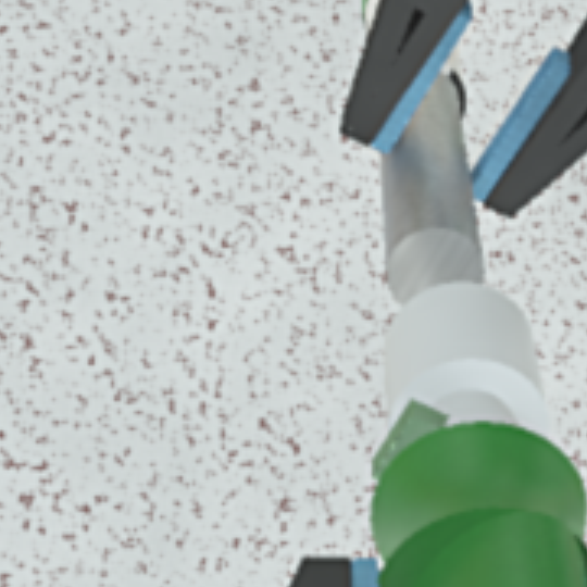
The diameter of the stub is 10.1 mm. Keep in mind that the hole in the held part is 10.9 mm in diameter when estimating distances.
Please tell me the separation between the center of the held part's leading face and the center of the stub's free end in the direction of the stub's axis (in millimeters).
11.3 mm

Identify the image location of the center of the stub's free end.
(435, 273)

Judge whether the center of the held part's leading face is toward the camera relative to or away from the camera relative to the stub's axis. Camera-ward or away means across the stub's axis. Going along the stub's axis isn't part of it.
Away

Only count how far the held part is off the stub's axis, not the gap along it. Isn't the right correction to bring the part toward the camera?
Yes

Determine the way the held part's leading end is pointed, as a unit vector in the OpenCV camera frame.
[-0.01, -0.55, 0.83]

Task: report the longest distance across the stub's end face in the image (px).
99 px

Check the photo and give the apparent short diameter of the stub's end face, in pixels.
89 px

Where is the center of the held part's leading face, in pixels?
(458, 348)
